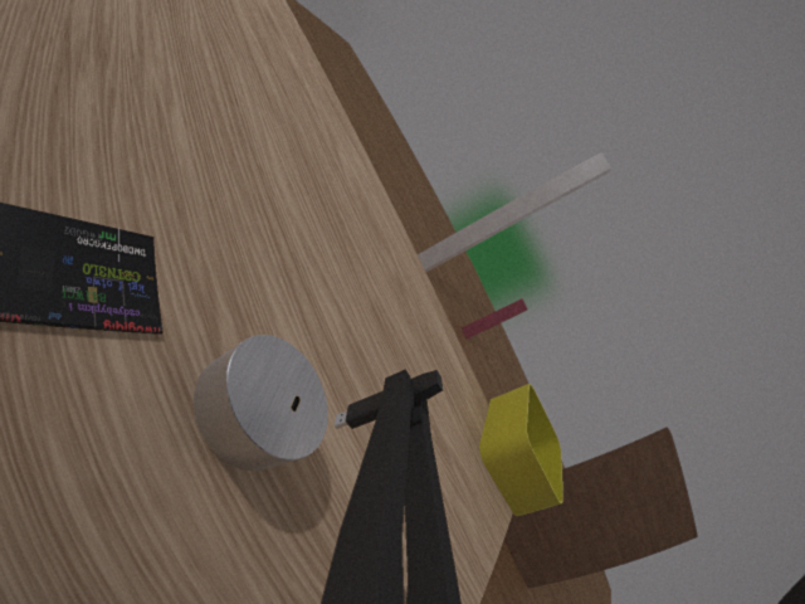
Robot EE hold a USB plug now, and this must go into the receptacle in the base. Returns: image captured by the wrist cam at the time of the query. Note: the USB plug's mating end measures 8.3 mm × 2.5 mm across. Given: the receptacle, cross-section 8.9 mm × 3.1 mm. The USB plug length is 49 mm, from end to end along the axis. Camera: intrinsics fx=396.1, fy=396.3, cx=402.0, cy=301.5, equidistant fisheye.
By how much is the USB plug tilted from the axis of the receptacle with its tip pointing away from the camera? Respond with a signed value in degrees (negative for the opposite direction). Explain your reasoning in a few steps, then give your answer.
Tip at [336, 422]
30 mm back along its center line: [397, 397]
If it were straight, that would be at [392, 400]
The difference has a component of 7.1 px farther from the camera
At about 1.28 px/mm, that's 7.1 / 1.28 = 5.5 mm
Its back end leans asin(5.5 / 30) = 11° that way, so its tip points closer to the camera
Answer: -11
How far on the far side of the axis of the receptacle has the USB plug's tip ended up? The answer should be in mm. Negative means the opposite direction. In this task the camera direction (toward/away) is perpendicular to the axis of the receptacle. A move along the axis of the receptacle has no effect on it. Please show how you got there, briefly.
Tip at [336, 422], receptacle at [295, 403]
Gap along the axis ≈ 20.3 mm
Pushed straight in, it lands at [305, 433]
Its miss has a component of 2.9 px closer to the camera
Scale that way ≈ 1.48 px/mm
Offset = 2.9 / 1.48 = 2.0 mm
Answer: -2.0
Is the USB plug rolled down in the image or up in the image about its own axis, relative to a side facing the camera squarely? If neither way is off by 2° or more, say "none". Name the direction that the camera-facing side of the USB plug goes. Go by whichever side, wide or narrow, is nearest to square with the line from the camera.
Down
